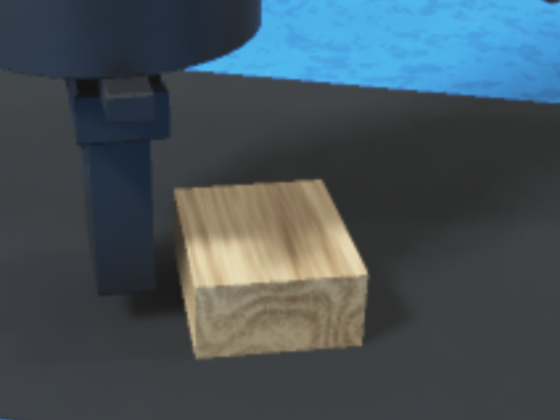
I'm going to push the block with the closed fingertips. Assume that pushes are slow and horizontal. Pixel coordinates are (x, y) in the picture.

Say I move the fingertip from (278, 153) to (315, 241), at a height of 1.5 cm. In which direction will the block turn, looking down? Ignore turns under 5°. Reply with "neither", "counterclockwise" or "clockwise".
clockwise
